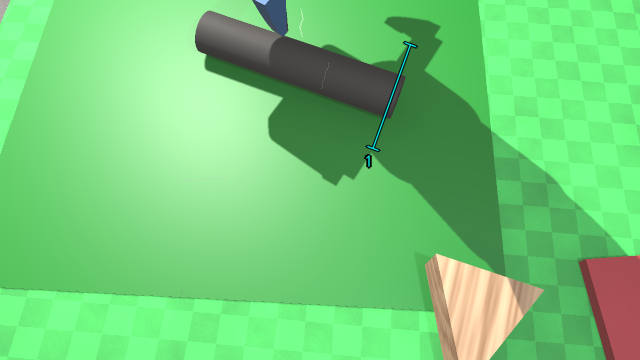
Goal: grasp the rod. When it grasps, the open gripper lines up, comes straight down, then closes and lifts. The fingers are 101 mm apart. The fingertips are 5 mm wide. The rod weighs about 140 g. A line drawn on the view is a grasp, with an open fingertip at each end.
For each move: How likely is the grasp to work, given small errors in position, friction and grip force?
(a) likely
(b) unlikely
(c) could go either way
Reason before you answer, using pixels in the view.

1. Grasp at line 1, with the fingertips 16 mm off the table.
Open fingertips: [372, 148] and [410, 44]
Way in: clear.
The fingers overlap it by 18 mm from their tips.
Width at the pads: 33 mm
Once gripped, the pads press on it head-on.
Weight: about 140 g
Center of mass: [298, 63], 79 mm horizontally from the middle of where it's gripped
The pads can hold that.
Answer: a
